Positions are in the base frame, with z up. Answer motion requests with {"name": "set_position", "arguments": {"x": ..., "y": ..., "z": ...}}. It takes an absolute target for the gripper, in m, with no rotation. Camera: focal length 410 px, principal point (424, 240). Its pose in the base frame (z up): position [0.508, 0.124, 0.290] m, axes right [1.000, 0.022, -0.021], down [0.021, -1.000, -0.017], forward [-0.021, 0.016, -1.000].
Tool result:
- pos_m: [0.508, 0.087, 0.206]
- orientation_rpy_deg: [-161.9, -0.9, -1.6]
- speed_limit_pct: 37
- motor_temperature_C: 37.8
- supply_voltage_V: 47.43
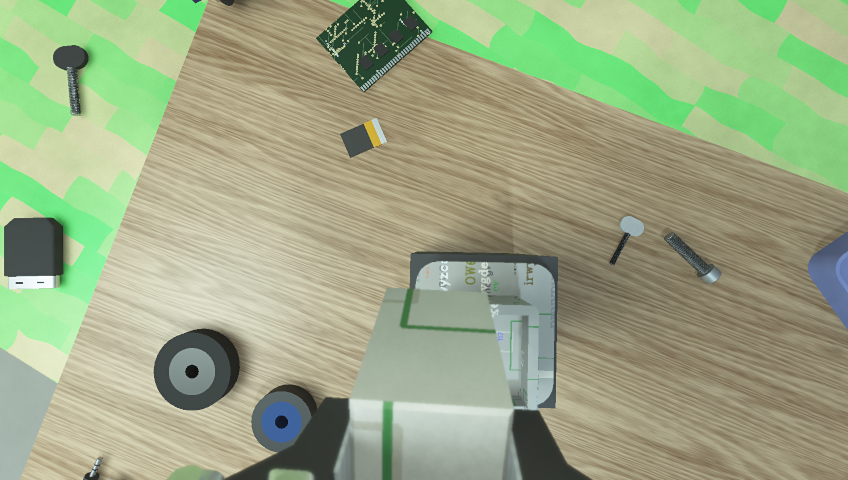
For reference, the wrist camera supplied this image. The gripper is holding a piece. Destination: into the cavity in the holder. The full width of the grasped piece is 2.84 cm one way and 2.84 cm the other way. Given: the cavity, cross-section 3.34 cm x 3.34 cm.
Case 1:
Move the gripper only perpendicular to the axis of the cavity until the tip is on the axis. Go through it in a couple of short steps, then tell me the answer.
Now at [0.508, 0.087, 0.206]
Move by [0.018, -0.016, 0.000]
x: 0.508 + 0.018 = 0.526
y: 0.087 - 0.016 = 0.071
z: 0.206 + 0.000 = 0.206
Answer: {"name": "set_position", "arguments": {"x": 0.526, "y": 0.071, "z": 0.206}}
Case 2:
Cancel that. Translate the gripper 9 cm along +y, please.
{"name": "set_position", "arguments": {"x": 0.508, "y": 0.177, "z": 0.206}}
